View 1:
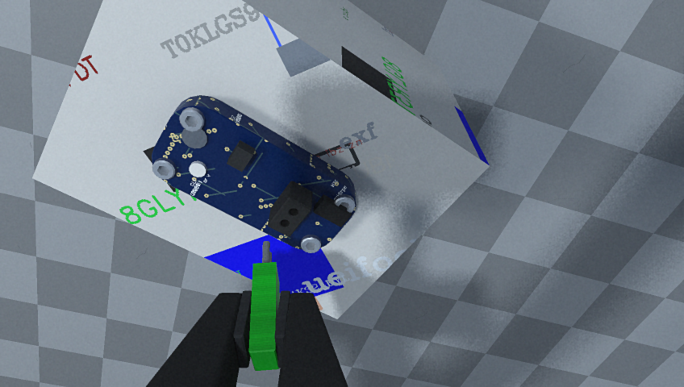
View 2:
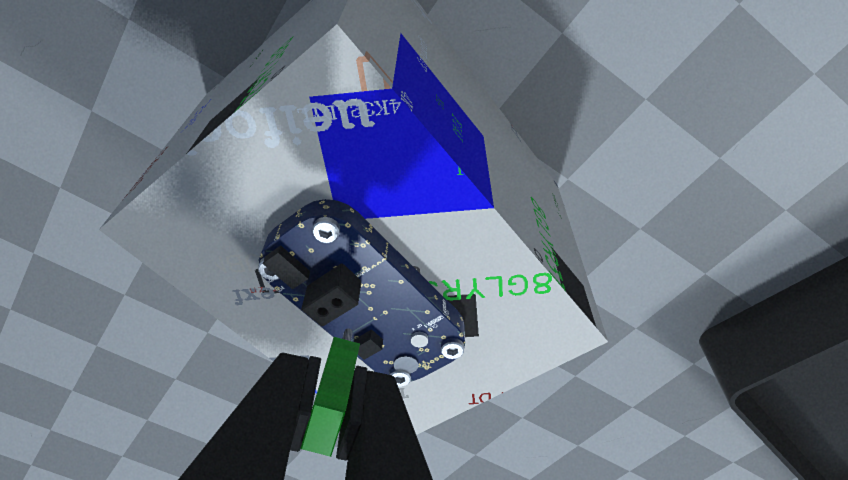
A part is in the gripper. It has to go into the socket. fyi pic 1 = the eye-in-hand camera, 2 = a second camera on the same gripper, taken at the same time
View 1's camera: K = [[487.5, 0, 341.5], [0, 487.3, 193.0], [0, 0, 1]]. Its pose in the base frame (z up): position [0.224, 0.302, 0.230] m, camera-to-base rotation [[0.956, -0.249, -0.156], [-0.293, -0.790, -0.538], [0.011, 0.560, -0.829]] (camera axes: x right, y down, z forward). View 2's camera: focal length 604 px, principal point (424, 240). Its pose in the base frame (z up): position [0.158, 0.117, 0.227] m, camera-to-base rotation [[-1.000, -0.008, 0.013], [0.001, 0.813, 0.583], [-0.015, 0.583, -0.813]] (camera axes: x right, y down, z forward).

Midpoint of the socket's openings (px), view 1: (289, 218)
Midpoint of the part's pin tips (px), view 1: (267, 248)
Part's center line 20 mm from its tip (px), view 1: (265, 311)
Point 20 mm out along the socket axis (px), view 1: (283, 263)
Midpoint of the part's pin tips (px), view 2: (345, 341)
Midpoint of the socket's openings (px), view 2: (329, 307)
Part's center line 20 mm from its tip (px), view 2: (333, 390)
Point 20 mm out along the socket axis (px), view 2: (316, 366)
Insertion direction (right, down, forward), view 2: [0.02, -0.58, 0.81]
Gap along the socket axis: 11.8 mm
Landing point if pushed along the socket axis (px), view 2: (351, 307)
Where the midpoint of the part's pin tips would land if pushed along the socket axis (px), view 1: (271, 222)
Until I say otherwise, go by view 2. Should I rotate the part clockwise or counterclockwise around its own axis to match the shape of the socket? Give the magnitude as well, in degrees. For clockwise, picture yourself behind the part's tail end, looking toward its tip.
35° clockwise
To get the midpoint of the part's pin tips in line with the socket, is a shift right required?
No
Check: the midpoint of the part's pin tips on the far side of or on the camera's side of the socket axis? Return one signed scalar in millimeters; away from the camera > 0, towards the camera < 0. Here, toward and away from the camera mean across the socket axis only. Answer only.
-1.3
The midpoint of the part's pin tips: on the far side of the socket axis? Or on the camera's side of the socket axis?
Camera's side
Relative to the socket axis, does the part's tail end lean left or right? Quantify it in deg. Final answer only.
3° left
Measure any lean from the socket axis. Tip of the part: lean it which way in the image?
Left
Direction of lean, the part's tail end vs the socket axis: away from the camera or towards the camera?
Towards
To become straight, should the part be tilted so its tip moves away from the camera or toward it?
It should be tilted so its tip moves toward the camera.
